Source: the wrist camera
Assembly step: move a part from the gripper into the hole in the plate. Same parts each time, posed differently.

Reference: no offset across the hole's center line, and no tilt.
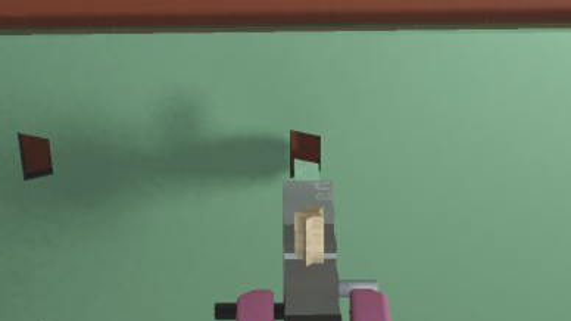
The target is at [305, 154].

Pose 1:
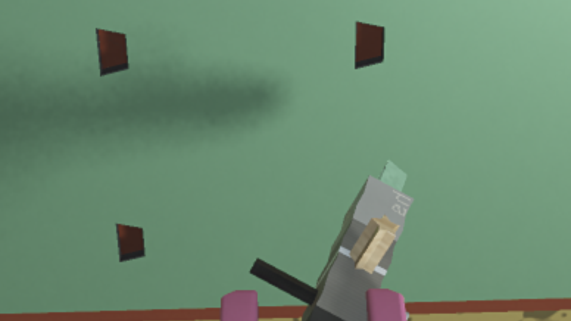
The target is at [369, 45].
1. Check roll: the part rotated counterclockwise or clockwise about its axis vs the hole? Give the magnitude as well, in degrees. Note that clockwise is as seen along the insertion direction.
clockwise, 23.6°
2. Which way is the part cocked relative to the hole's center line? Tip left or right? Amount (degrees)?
right, 17.8°
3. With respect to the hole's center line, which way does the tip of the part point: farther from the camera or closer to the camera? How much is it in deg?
farther, 4.4°

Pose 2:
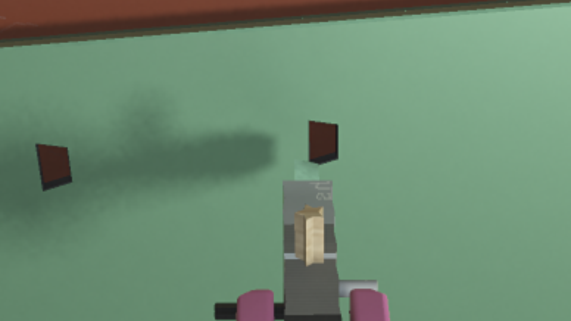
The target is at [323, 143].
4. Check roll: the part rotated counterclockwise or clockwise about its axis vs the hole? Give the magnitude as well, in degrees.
clockwise, 0.8°
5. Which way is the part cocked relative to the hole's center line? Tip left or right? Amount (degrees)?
right, 6.3°
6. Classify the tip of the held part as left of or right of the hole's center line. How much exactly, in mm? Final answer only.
left, 4 mm
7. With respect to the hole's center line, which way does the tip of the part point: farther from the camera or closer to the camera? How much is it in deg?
farther, 1.9°

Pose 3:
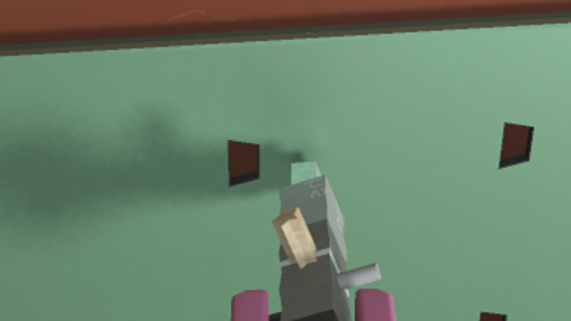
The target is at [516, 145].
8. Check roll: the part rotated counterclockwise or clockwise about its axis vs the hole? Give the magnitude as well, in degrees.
counterclockwise, 19.4°
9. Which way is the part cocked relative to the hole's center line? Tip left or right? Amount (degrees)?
right, 4.0°
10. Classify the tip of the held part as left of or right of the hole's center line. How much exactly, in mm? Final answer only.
left, 30 mm
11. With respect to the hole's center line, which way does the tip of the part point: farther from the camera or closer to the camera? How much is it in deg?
farther, 5.2°

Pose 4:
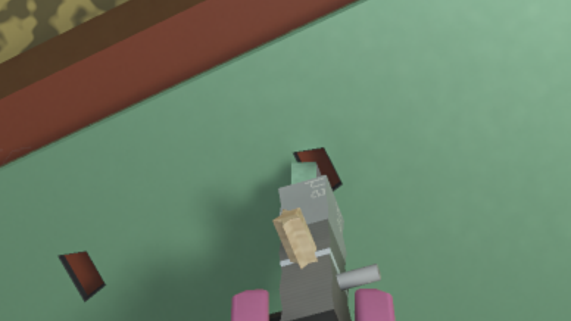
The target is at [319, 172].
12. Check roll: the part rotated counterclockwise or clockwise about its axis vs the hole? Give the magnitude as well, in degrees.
clockwise, 8.3°
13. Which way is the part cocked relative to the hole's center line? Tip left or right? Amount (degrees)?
left, 8.9°
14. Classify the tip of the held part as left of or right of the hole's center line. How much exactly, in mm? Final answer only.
left, 1 mm
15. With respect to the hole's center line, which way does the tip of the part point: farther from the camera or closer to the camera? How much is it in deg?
closer, 12.5°

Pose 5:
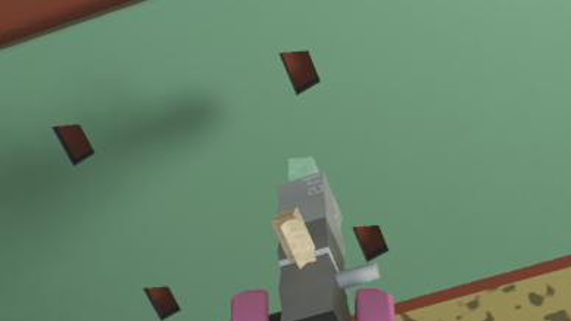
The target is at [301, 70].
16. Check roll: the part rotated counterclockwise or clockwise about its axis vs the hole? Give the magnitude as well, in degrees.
0.0°
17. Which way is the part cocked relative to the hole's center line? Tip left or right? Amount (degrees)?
left, 0.1°
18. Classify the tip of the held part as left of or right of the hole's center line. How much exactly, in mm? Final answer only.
0 mm
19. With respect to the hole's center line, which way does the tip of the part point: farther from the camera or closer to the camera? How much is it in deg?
farther, 0.3°

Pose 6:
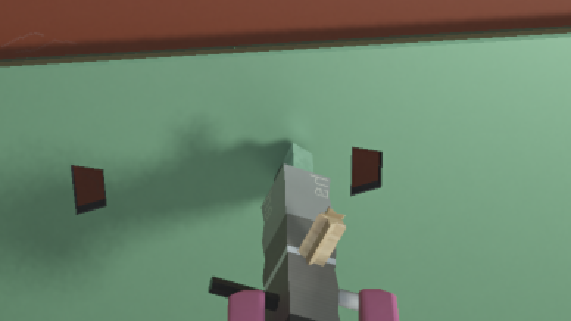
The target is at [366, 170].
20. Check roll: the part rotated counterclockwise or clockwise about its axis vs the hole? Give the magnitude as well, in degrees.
clockwise, 22.6°
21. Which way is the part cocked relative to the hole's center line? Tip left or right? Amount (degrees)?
right, 6.0°
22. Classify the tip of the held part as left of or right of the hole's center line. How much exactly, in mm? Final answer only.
left, 10 mm
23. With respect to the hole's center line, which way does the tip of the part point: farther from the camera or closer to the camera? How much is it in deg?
closer, 5.0°

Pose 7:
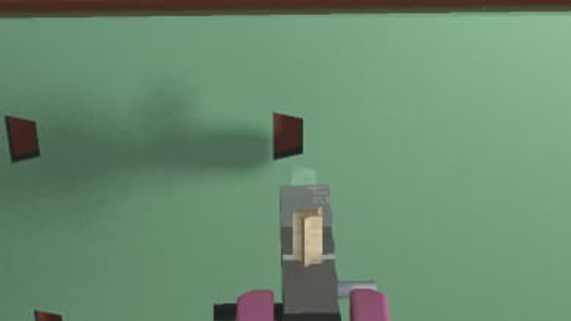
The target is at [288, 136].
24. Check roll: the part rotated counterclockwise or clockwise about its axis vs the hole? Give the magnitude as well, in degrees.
0.0°
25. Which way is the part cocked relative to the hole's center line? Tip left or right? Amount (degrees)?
left, 0.6°
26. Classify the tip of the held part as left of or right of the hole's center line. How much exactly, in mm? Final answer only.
right, 2 mm
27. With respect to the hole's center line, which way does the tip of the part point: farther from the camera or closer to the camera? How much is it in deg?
farther, 2.1°
